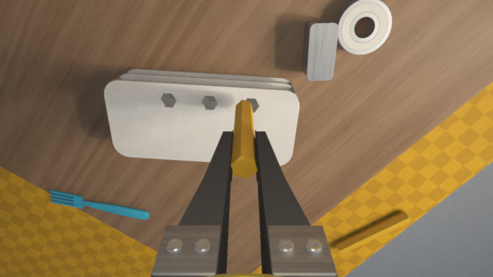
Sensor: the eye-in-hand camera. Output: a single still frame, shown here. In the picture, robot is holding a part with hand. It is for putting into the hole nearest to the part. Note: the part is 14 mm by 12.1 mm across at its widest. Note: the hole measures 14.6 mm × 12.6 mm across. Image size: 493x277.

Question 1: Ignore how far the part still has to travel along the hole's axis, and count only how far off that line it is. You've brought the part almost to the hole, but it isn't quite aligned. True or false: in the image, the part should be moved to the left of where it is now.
False
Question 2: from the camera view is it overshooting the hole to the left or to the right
to the left
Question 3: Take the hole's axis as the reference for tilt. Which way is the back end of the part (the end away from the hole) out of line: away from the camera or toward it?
Toward it
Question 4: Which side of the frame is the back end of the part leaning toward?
Right
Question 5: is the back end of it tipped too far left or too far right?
right
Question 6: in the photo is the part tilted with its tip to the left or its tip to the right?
left
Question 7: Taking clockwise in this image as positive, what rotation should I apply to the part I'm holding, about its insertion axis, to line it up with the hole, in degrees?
-12.8°
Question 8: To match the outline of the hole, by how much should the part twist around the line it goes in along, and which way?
Anticlockwise, 12.8°.
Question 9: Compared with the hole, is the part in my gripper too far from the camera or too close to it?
It's too close to the camera.
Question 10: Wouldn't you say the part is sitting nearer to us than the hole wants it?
Yes
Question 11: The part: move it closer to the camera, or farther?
Farther
